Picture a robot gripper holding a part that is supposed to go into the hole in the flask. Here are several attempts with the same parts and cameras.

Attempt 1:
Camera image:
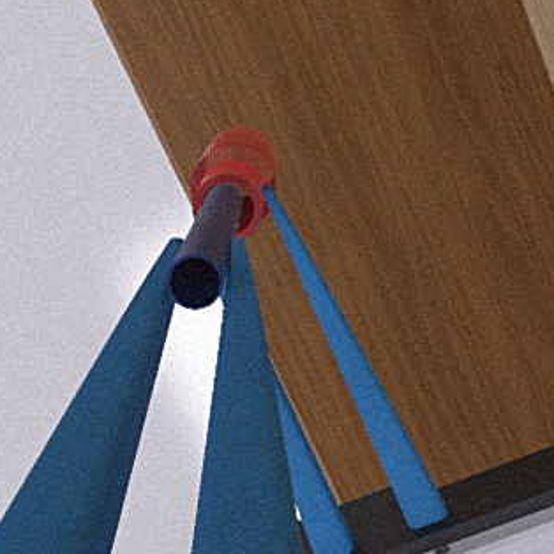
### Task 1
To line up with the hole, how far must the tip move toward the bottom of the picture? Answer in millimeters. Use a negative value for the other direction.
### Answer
+5.1
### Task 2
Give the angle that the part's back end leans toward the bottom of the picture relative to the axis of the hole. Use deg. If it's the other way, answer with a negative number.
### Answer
-2
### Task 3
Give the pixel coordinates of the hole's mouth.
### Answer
(227, 209)
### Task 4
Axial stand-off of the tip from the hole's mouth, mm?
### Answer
Can't tell exactly from nearly end-on: about 2 to 28 mm. A side view would settle it.

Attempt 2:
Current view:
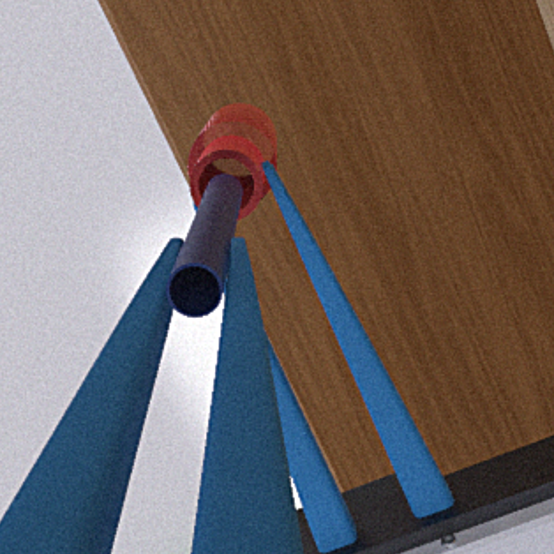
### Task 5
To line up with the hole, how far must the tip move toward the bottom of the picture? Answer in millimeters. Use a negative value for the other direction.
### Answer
0.0
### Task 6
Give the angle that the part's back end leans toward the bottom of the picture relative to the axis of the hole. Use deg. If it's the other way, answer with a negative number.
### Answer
0
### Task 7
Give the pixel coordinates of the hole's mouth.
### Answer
(226, 186)
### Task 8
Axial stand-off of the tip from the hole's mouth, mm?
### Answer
Can't tell exactly from nearly end-on: about 0 to 18 mm. A side view would settle it.

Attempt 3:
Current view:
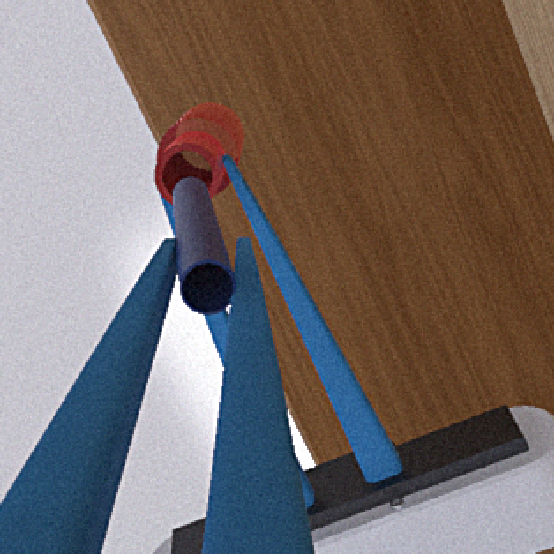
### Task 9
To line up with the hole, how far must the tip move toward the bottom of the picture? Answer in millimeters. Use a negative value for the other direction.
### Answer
+0.6
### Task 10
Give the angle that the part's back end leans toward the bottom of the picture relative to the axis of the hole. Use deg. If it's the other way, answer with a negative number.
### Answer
-1
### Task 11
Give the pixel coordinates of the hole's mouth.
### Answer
(187, 176)
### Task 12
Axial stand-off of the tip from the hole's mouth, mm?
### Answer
Can't tell exactly from nearly end-on: about 18 to 46 mm. A side view would settle it.

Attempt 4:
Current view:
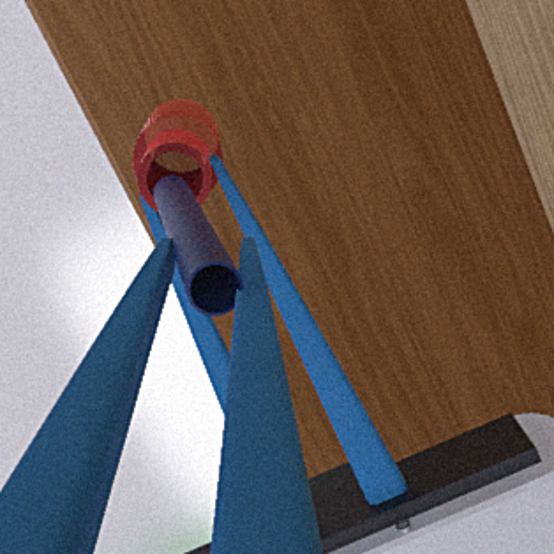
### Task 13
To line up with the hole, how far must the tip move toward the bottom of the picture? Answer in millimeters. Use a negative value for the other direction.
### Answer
-2.4
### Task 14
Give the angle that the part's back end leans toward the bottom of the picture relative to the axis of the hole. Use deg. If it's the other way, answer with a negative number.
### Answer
0
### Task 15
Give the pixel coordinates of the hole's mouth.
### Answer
(174, 179)
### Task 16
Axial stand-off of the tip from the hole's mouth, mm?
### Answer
Can't tell exactly from nearly end-on: about 0 to 18 mm. A side view would settle it.

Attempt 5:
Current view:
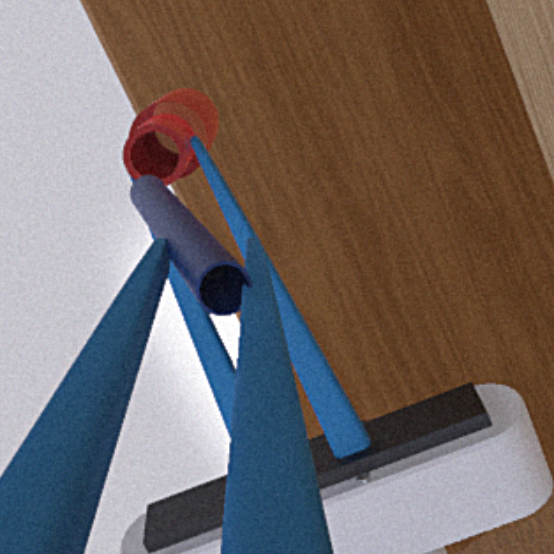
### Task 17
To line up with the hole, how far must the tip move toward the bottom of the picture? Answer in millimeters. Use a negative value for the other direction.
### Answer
-3.0
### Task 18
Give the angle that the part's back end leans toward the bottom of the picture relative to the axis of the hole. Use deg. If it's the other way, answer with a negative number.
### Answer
0
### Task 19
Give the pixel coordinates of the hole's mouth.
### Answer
(154, 156)
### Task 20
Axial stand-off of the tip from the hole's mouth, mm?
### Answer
Can't tell exactly from nearly end-on: about 28 to 57 mm. A side view would settle it.

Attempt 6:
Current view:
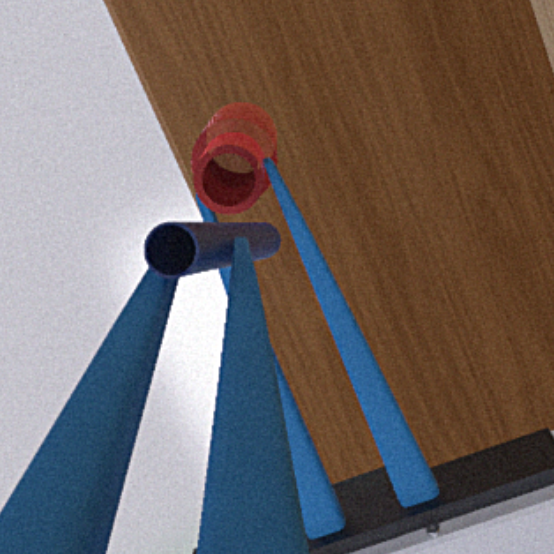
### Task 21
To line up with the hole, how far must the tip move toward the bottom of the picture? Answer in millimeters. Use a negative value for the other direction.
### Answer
-12.1
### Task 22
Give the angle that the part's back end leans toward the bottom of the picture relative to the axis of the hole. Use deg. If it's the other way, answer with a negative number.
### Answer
-12
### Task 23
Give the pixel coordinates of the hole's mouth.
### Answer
(228, 180)
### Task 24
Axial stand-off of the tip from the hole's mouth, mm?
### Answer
Can't tell exactly from nearly end-on: about 4 to 31 mm. A side view would settle it.

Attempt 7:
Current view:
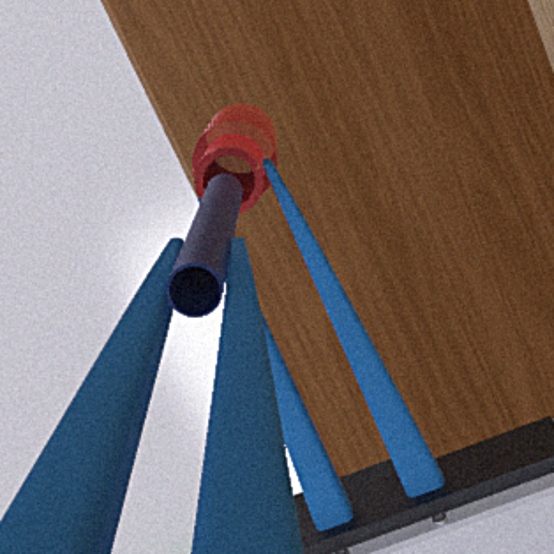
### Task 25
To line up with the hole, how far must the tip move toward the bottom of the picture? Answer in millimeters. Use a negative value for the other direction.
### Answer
+1.4
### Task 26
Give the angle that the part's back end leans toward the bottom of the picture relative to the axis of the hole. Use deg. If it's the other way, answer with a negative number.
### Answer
0
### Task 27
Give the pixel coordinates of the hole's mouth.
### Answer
(228, 181)
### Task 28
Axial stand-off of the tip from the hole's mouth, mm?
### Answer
Can't tell exactly from nearly end-on: about 8 to 35 mm. A side view would settle it.
